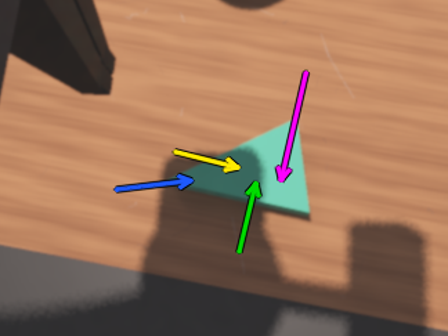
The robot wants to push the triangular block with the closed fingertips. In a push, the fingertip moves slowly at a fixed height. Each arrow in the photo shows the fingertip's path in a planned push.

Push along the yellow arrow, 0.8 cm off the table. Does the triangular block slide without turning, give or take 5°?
No
